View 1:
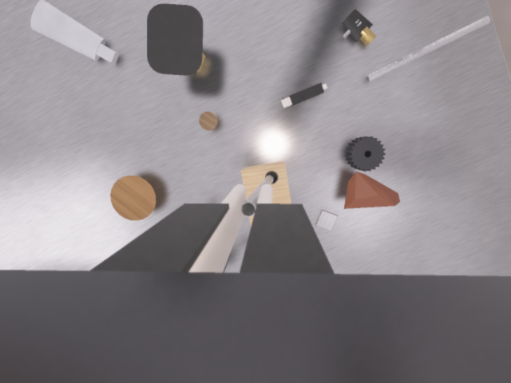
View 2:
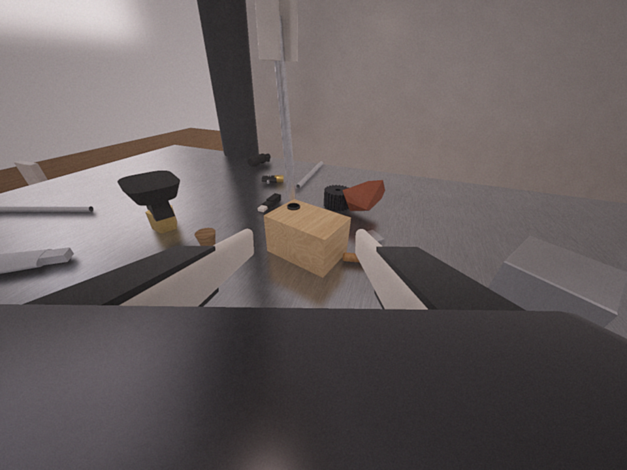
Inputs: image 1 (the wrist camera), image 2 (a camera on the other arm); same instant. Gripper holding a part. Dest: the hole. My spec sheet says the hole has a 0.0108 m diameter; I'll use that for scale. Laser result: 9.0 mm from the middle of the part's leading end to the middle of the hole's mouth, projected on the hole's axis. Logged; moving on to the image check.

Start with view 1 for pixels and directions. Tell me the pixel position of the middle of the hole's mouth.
(271, 177)
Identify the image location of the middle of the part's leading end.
(269, 179)
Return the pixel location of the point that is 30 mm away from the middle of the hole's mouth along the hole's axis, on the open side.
(271, 181)
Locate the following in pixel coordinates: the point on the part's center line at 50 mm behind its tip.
(264, 186)
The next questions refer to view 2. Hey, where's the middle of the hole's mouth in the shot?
(293, 205)
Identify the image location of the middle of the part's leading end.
(292, 197)
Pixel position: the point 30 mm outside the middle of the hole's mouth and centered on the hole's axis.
(292, 175)
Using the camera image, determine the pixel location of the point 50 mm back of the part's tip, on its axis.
(287, 143)
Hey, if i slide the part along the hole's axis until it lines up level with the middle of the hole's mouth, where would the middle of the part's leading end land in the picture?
(292, 206)
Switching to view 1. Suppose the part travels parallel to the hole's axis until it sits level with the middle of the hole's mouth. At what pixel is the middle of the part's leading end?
(269, 178)
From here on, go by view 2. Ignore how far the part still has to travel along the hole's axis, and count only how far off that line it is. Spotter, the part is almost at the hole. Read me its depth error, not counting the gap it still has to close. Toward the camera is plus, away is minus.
+2 mm
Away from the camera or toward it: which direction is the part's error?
Toward the camera.
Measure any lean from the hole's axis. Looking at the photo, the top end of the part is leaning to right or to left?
left
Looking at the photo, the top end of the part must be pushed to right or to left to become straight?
right
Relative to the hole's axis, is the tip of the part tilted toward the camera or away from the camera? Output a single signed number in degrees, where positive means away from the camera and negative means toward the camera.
+2
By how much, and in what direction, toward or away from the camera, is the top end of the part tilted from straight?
2° toward the camera
